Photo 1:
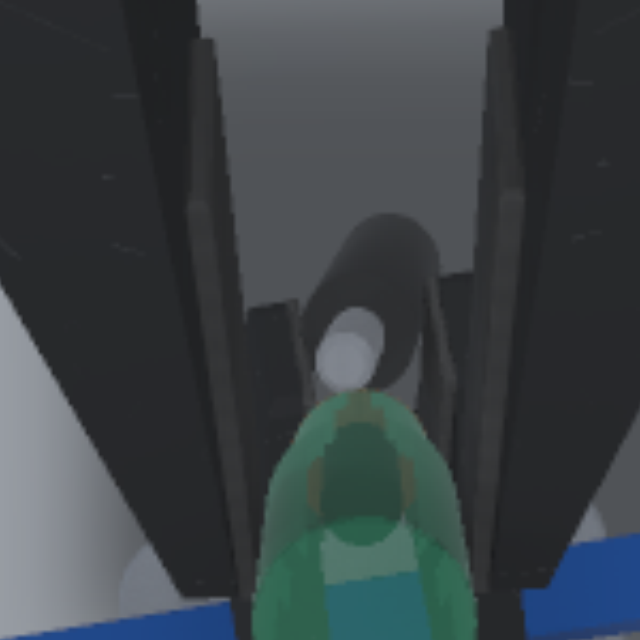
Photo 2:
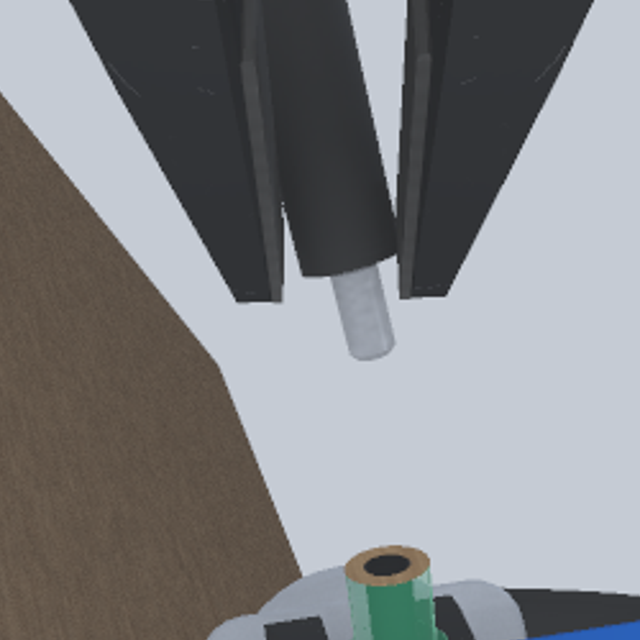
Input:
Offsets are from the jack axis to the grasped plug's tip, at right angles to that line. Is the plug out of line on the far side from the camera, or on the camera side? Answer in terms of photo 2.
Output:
On the far side from the camera, 1 mm.
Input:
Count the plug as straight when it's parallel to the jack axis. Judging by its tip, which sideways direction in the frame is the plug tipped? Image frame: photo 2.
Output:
Right
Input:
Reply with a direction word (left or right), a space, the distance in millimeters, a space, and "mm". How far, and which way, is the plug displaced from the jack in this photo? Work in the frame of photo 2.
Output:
right 1 mm
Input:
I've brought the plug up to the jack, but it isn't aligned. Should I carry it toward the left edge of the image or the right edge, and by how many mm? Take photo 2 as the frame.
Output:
The left edge, 1 mm
